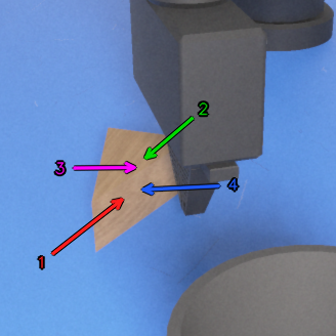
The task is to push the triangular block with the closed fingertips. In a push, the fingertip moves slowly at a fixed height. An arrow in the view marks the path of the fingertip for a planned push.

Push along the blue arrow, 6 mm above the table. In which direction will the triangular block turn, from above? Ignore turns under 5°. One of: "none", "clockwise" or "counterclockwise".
counterclockwise
